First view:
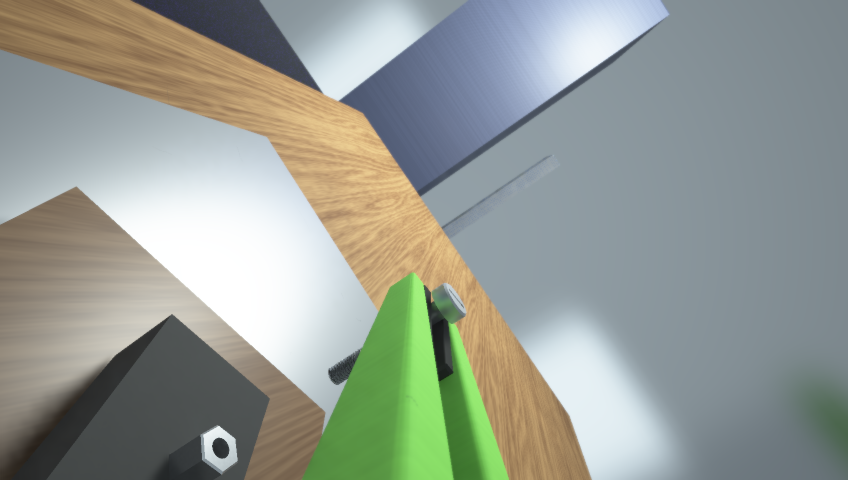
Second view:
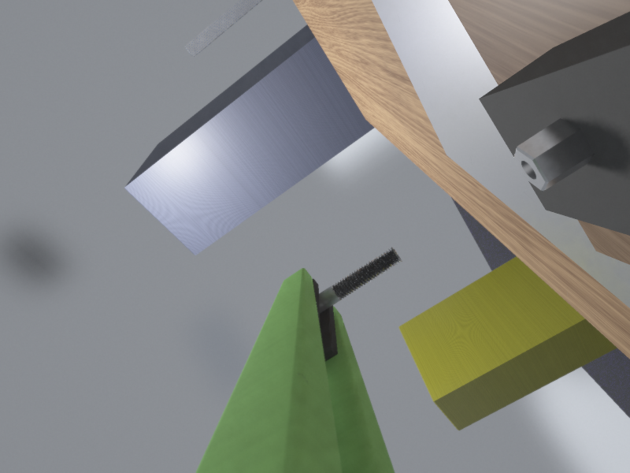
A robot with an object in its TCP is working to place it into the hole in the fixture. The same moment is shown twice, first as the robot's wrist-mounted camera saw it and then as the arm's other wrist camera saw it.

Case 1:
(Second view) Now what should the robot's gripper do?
It's lined up and straight, so guide it straight in.
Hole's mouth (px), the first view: (220, 448)
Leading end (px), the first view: (333, 376)
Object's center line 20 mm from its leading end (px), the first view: (412, 326)
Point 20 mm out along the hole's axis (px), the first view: (291, 403)
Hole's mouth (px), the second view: (528, 170)
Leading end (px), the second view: (397, 253)
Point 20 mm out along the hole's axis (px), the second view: (443, 224)
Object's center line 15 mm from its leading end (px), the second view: (340, 290)
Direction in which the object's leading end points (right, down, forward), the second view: [0.81, -0.55, -0.18]
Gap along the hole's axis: 31.5 mm
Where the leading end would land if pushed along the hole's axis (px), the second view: (528, 170)
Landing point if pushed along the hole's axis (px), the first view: (220, 448)
